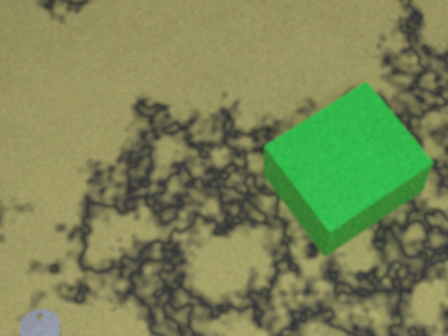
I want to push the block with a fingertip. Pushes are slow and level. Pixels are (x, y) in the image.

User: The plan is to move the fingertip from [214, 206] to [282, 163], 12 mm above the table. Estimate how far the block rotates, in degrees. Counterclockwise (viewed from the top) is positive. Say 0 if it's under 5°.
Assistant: -14
